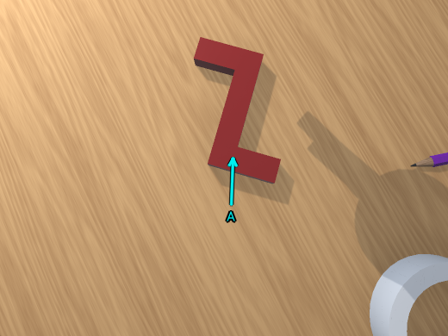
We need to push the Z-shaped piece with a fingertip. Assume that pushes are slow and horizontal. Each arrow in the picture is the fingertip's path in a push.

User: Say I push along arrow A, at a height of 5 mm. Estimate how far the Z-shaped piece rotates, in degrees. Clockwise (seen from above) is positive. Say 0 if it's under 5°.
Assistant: 0
